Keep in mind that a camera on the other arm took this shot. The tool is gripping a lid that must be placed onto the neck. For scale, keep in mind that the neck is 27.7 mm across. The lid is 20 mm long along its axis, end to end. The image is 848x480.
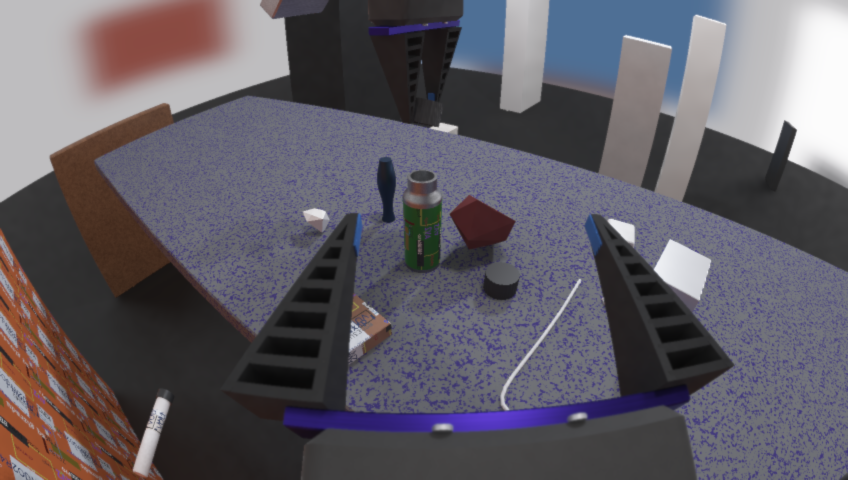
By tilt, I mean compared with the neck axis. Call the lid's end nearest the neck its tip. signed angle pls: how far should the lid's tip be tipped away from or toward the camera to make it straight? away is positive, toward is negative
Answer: +21°
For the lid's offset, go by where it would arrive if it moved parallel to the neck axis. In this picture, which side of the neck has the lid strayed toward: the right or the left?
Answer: It has strayed toward the left.
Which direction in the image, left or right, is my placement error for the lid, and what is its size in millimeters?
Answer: Left, 3 mm
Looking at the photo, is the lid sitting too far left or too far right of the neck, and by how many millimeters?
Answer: Too far left, 3 mm
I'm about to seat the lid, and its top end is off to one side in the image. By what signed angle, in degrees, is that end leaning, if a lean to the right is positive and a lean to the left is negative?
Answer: 12°
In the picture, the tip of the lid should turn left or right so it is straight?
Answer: right
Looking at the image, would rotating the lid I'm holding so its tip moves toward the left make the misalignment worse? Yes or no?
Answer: Yes
